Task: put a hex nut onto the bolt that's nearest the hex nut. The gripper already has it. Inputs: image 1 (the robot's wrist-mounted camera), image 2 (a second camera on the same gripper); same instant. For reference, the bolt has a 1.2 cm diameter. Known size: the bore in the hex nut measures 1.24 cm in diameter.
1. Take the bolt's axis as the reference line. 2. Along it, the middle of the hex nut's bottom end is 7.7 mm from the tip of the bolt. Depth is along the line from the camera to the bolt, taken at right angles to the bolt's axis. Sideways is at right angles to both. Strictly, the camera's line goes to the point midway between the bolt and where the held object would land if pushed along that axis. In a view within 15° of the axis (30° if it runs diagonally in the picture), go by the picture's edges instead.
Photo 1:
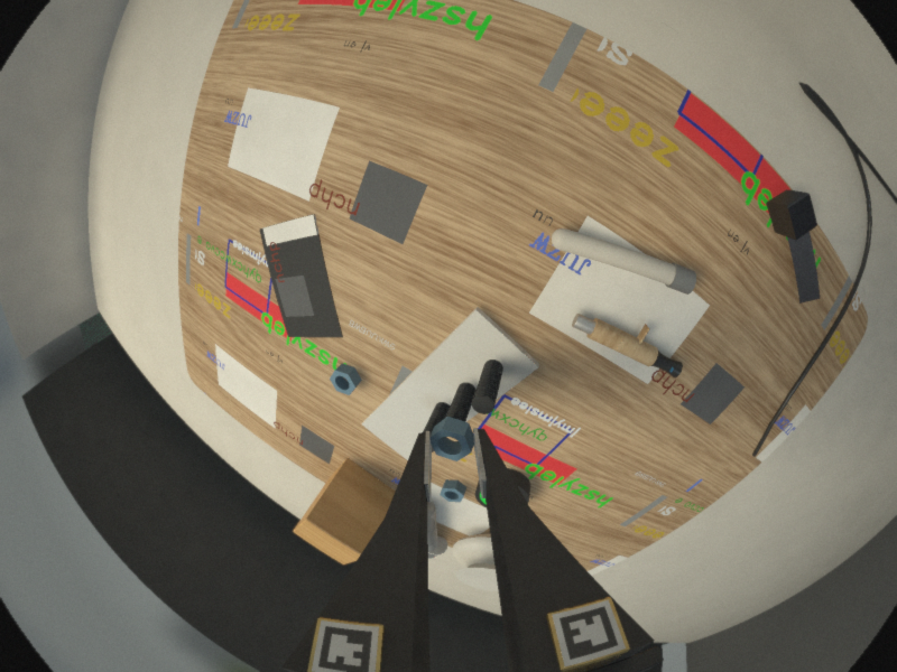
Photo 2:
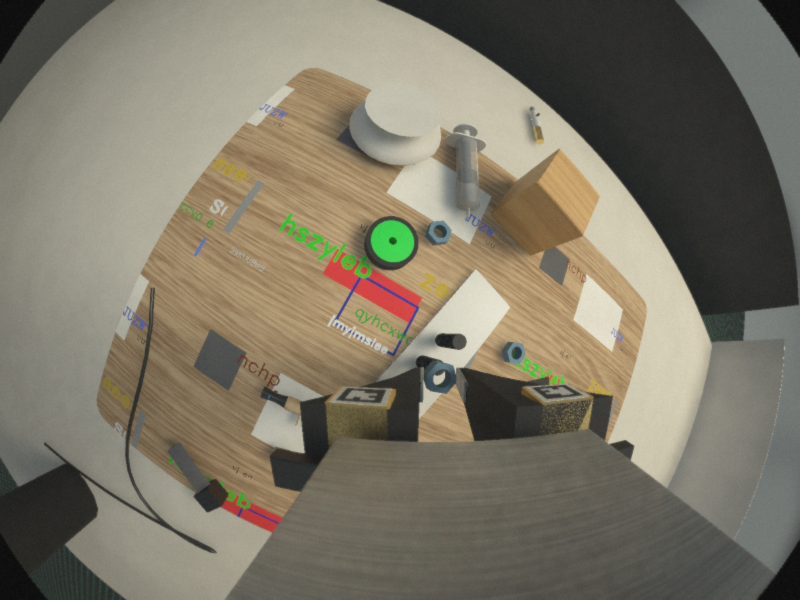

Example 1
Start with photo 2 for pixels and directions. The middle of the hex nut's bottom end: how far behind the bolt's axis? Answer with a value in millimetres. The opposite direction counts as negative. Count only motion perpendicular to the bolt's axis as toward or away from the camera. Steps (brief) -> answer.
Photo 2: leading end at [436, 375], bolt at [437, 367]
Photo 1: leading end at [455, 432], bolt at [452, 428]
Let g be the gap along the axis, d the offset away from photo 2's camera, and s the offset downward in photo 2
s ≈ 5.4 mm
In photo 2 it looks 1.1 mm out along the axis: 0.37 g + 0.93 d - 0.03 s = 1.1
In photo 1 it looks 1.7 mm out along the axis: 0.71 g - 0.06 d - 0.7 s = 1.7
Solving: g = 7.6 mm, d = -1.7 mm
Final answer: -1.7
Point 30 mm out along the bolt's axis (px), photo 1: [436, 468]
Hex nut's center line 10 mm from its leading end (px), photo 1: [449, 445]
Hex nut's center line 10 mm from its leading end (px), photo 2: [442, 378]
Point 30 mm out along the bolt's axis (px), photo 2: [455, 373]
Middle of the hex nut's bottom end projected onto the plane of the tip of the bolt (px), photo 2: [432, 374]
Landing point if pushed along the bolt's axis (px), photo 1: [458, 423]

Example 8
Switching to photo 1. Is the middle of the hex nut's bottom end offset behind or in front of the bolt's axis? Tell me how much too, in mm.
In front, 5.2 mm

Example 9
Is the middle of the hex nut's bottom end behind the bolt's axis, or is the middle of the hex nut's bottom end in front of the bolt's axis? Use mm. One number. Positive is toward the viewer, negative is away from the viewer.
+5.2
